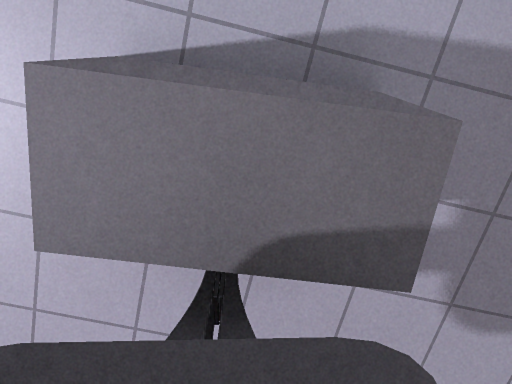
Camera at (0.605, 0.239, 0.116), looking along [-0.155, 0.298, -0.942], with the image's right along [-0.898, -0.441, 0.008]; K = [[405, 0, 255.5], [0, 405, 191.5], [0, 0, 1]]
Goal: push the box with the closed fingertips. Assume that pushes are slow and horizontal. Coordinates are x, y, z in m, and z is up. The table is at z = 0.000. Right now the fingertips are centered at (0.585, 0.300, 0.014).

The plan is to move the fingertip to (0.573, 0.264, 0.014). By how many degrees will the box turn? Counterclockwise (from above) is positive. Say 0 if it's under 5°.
20
